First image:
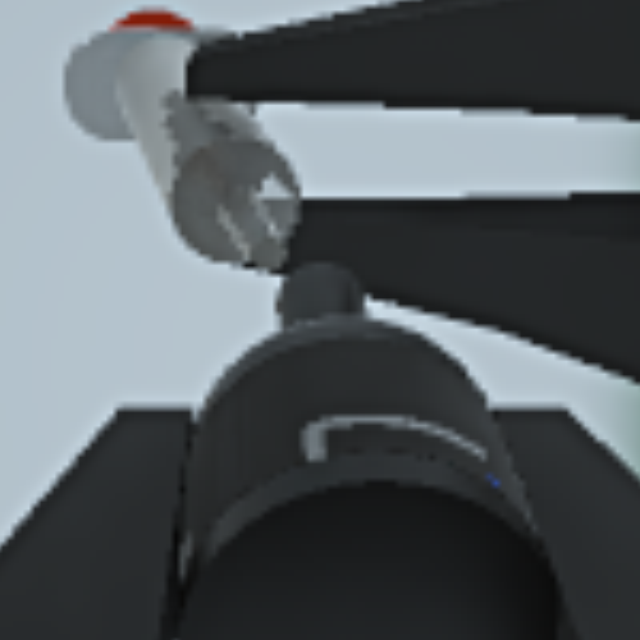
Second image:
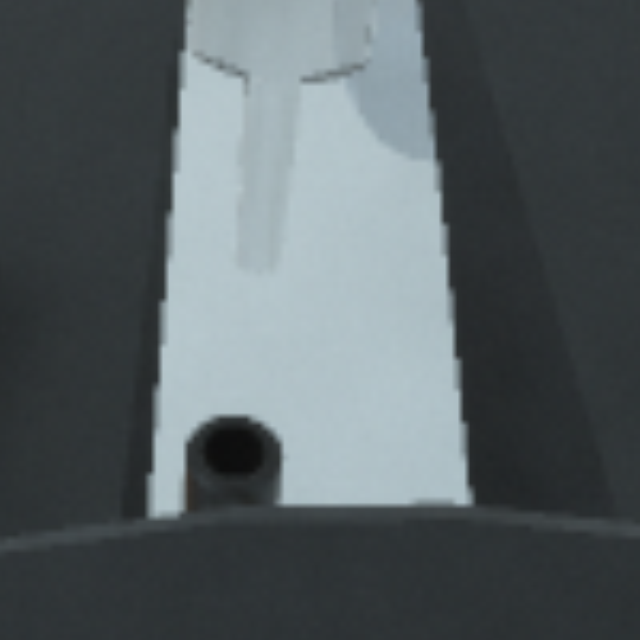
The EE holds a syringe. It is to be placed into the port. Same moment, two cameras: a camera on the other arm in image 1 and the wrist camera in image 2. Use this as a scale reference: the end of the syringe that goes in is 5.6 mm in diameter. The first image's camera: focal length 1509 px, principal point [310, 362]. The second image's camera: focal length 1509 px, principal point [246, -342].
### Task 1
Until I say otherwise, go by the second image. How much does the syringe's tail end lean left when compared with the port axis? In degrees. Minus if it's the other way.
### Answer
-1.4
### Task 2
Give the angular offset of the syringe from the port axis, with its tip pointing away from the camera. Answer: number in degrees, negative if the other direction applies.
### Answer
-9.7
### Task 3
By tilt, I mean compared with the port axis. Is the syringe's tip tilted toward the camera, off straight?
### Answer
Yes.
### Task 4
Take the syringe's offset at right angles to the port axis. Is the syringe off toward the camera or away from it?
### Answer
away
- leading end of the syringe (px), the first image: [268, 254]
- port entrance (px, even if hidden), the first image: [319, 302]
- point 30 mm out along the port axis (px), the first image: [306, 212]
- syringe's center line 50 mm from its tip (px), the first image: [203, 148]
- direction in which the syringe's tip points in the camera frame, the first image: [0.22, 0.38, -0.90]
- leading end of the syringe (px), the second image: [257, 260]
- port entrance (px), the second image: [234, 451]
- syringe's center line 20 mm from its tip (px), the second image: [275, 65]
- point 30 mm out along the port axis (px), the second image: [249, 196]
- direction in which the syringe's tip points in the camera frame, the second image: [-0.08, 0.98, 0.17]
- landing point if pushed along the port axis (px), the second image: [248, 409]
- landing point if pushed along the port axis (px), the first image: [272, 314]
